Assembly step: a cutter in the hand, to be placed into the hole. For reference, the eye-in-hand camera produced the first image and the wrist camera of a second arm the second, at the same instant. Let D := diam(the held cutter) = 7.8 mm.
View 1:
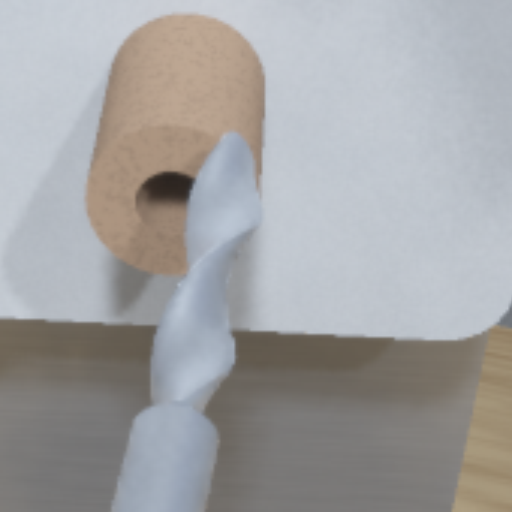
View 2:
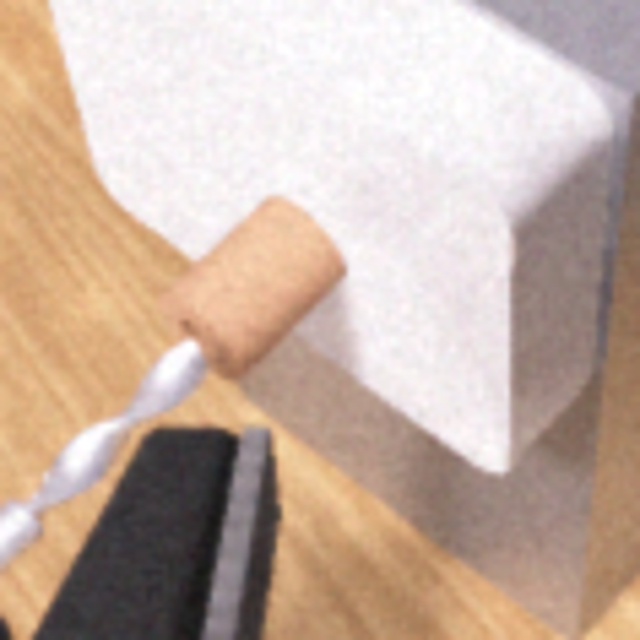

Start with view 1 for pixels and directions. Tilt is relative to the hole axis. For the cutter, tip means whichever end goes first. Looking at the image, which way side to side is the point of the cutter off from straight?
Right
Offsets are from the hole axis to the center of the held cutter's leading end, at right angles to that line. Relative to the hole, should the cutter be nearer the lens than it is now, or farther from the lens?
Farther
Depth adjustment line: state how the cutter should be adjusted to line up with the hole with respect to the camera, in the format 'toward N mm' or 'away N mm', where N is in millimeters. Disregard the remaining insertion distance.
away 9 mm
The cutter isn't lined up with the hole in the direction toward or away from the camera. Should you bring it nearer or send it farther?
Farther
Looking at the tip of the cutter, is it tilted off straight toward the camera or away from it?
Toward
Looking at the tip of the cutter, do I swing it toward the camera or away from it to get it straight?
Away
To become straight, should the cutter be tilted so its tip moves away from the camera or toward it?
It should be tilted so its tip moves away from the camera.
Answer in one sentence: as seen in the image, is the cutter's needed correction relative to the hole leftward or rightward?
Its needed correction is leftward.
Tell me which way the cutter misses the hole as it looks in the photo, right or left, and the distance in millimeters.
Right, 7 millimeters
